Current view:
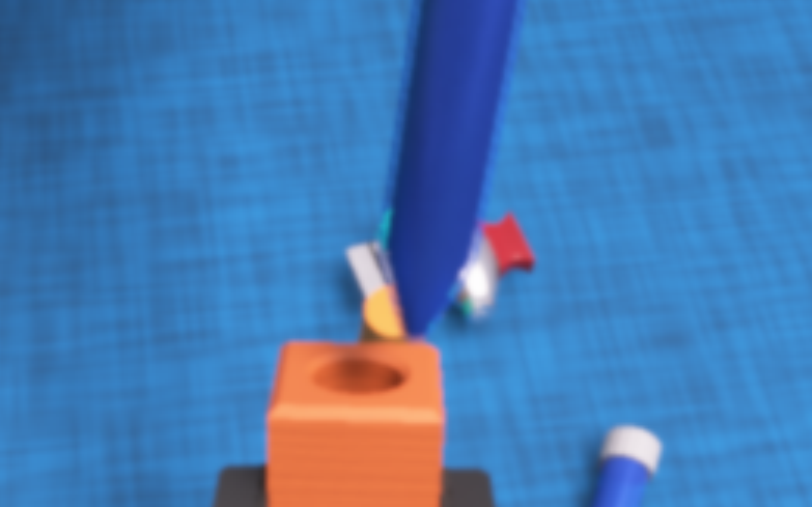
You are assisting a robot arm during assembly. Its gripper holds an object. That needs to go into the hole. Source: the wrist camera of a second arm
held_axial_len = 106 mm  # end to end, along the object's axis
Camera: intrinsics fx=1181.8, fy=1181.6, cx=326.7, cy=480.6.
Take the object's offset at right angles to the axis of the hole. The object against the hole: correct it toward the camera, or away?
away

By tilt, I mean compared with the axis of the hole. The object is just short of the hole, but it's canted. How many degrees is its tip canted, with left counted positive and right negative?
+6°

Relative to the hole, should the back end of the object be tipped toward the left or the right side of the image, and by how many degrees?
Toward the left side, 6 degrees

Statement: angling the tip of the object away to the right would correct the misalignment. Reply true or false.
true

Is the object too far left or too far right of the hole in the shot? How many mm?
Right, 7 mm
